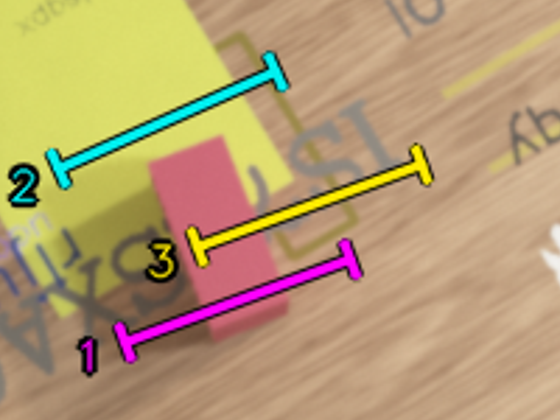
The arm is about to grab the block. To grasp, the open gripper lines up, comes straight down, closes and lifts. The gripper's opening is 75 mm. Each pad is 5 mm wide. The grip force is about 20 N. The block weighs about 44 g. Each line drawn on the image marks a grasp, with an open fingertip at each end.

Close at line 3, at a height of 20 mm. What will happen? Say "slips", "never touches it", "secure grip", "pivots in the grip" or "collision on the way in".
collision on the way in
